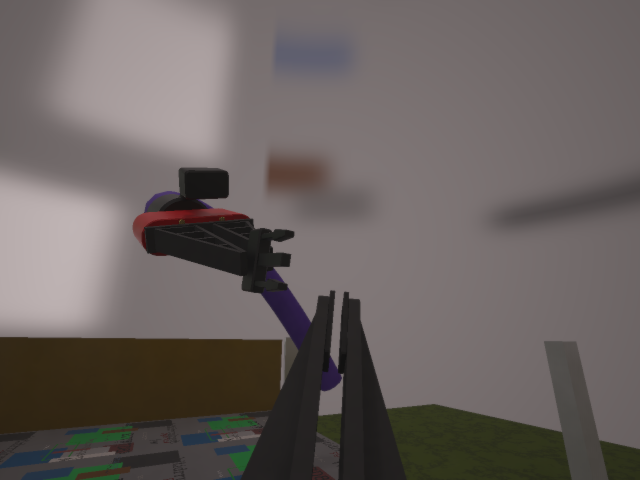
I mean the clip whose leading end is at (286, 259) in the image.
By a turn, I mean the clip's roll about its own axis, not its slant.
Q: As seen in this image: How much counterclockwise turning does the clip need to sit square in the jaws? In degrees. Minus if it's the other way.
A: 17.2
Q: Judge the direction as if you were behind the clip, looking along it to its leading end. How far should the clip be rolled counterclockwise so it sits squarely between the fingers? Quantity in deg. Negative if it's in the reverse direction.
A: -17.2
